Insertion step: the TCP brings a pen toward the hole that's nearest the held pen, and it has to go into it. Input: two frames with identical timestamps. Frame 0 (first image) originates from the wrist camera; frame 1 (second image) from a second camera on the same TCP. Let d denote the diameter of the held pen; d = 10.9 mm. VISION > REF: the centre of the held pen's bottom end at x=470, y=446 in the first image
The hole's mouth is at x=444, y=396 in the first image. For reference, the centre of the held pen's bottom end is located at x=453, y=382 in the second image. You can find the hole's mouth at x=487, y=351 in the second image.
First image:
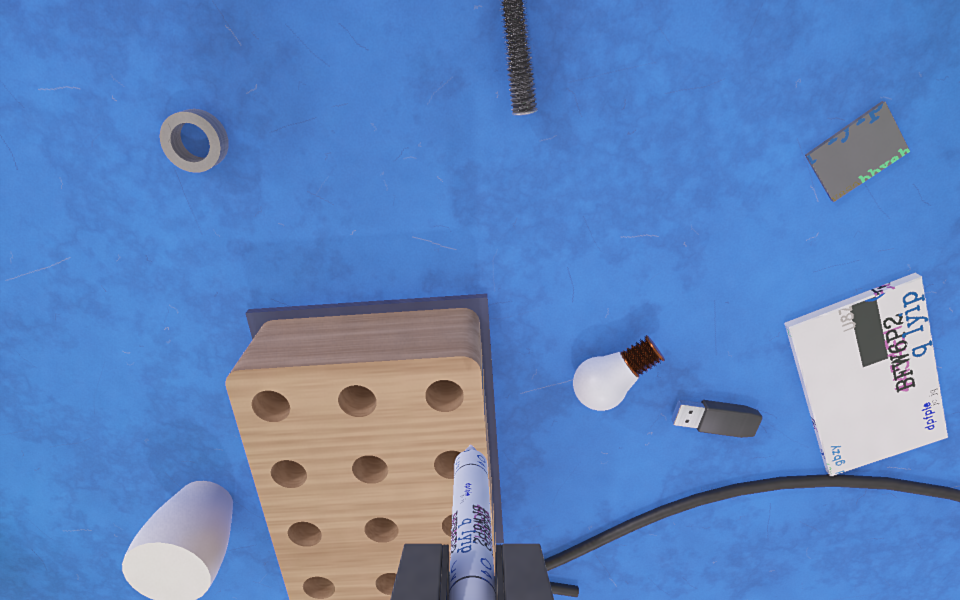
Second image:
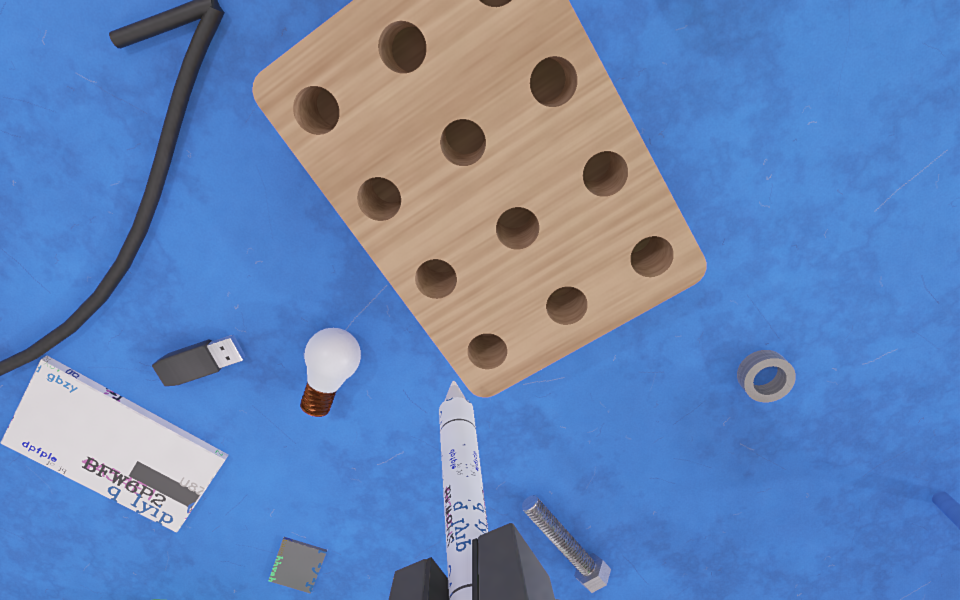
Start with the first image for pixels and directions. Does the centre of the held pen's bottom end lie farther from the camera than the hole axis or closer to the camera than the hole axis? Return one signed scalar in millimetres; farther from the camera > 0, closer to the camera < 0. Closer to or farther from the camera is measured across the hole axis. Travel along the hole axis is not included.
5
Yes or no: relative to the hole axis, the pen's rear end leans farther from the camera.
no
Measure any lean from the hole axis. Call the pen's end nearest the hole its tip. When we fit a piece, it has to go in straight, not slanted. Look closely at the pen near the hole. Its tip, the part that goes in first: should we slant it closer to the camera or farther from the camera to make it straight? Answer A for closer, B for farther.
A
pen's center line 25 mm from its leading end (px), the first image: x=471, y=482
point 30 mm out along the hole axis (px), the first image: x=440, y=446
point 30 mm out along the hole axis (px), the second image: x=487, y=392
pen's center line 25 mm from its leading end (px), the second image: x=458, y=436
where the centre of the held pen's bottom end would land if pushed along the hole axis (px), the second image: x=456, y=351
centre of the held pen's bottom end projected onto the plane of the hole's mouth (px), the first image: x=470, y=407
